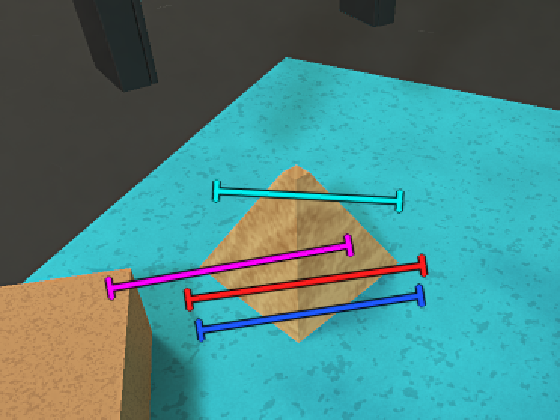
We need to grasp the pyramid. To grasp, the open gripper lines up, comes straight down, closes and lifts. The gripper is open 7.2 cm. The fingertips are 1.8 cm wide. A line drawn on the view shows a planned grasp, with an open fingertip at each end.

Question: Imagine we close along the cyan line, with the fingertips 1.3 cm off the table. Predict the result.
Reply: It slips out of the fingers as they lift.
